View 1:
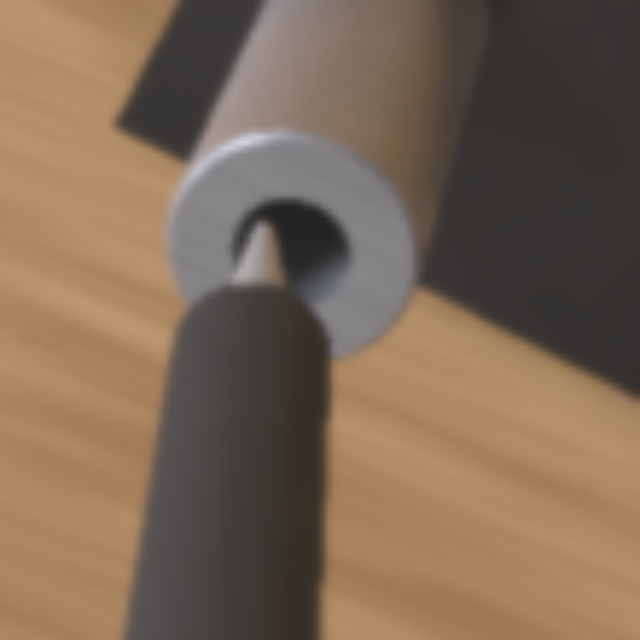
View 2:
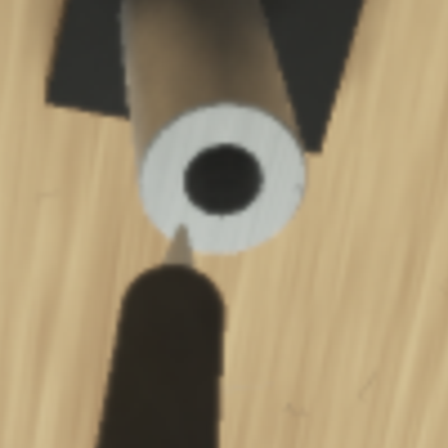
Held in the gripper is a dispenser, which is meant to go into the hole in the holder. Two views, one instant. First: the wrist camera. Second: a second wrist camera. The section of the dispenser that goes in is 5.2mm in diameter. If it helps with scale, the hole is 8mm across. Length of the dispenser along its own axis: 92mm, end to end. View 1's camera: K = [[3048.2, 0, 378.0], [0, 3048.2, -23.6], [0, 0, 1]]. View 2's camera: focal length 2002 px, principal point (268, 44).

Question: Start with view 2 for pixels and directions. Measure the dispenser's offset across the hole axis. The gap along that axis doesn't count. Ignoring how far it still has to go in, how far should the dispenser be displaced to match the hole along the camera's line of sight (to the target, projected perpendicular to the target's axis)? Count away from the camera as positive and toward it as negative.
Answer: -1 mm
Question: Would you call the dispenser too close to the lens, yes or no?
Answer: No
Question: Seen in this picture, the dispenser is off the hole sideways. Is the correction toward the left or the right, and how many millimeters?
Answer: Toward the right, 5 mm
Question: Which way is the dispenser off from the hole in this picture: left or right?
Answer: left
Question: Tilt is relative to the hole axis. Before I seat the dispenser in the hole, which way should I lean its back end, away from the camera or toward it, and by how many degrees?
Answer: Away from the camera, by 7 degrees.
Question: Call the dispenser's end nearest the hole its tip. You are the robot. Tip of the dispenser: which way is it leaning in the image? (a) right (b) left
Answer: a
